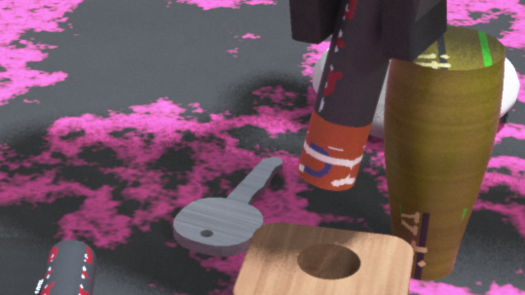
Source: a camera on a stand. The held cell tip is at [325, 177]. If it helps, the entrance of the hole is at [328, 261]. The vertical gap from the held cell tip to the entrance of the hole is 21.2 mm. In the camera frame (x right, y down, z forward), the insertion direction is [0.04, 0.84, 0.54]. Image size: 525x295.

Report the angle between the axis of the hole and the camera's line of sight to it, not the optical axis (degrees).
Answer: 55°

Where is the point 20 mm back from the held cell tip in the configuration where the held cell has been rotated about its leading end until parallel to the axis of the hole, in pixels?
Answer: [330, 104]

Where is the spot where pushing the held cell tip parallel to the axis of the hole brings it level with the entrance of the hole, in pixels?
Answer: [321, 248]

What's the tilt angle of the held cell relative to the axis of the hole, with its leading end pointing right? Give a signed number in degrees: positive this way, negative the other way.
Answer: -11

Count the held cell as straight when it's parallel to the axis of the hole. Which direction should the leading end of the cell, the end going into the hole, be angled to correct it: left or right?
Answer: right

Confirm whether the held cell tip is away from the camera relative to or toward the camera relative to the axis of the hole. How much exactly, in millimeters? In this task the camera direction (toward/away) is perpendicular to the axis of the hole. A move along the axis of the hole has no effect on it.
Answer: away, 5.6 mm

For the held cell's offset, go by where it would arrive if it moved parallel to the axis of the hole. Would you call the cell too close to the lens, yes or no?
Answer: No

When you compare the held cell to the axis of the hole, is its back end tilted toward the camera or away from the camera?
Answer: away

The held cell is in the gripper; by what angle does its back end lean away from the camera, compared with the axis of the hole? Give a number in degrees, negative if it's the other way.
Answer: 4
